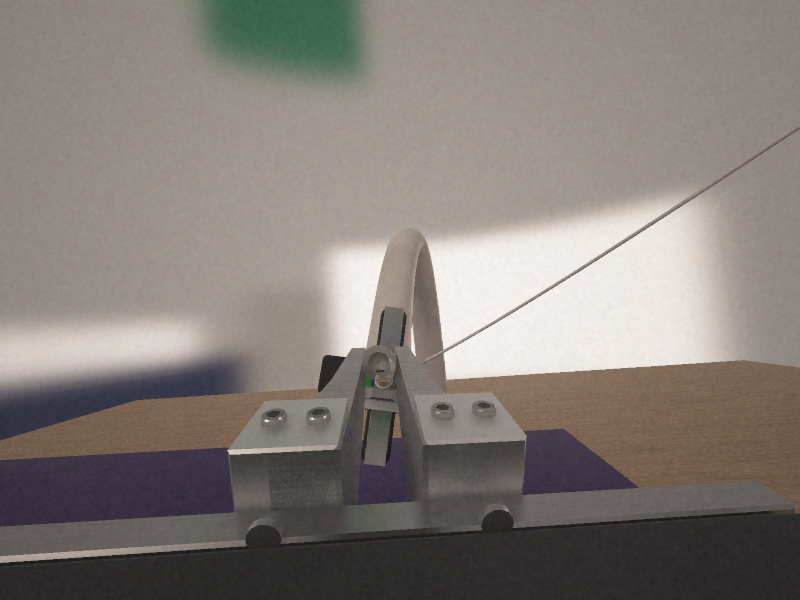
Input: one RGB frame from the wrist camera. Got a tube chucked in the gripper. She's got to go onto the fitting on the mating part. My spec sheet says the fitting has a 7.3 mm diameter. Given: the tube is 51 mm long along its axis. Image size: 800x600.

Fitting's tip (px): (383, 379)
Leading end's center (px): (383, 369)
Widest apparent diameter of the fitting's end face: 11 px
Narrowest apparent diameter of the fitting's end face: 11 px
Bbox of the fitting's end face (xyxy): [377, 373, 388, 385]
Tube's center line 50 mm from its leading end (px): (378, 362)
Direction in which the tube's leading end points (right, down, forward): [-0.02, 0.26, 0.96]
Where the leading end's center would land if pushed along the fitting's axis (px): (383, 369)
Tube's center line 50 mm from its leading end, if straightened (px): (381, 363)
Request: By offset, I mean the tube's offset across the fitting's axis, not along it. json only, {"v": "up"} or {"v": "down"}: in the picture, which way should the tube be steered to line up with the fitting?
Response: {"v": "down"}
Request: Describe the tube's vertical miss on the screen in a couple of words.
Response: Too far up
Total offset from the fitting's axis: 5 mm
